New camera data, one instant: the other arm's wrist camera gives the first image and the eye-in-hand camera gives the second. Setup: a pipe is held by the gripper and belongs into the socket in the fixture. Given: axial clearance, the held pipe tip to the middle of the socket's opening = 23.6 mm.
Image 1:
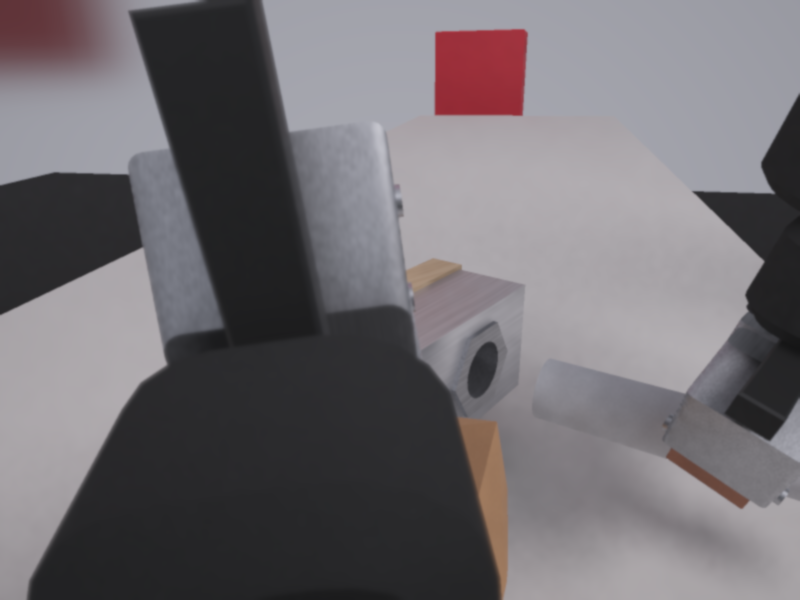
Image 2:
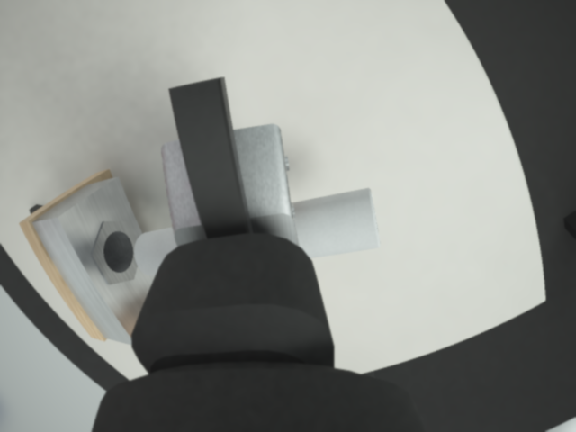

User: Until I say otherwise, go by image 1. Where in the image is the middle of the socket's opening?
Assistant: [483, 369]

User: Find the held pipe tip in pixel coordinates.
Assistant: [543, 387]

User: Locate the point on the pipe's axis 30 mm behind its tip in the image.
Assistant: [637, 415]

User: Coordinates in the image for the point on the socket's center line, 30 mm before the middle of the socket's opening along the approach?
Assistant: [562, 396]

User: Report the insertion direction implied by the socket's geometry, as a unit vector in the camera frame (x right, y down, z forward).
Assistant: [-0.78, -0.23, 0.58]

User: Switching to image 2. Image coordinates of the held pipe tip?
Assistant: [150, 254]

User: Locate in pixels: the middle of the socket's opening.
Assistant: [119, 251]

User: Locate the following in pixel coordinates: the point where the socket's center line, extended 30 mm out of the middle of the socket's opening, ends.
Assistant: [161, 250]

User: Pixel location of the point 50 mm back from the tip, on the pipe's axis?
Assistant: [243, 239]

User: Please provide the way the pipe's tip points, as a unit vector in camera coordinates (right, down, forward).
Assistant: [-0.94, 0.17, 0.30]

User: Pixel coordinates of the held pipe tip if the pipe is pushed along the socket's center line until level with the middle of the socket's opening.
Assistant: [118, 254]

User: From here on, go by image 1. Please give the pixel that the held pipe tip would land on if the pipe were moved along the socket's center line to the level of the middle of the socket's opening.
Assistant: [482, 367]

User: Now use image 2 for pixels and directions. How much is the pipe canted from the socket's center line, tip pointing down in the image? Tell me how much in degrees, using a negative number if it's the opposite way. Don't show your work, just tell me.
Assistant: 5

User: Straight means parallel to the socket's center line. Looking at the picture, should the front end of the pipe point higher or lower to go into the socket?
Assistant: higher

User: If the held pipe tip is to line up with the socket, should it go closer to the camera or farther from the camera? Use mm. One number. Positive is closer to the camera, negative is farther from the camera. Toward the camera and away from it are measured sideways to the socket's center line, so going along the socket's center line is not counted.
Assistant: -0.8

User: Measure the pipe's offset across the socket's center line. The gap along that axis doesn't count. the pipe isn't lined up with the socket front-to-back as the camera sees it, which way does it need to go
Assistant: back, away from the camera

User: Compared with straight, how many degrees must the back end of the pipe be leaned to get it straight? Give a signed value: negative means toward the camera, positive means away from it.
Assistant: +3°

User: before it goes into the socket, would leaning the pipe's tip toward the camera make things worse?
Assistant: no
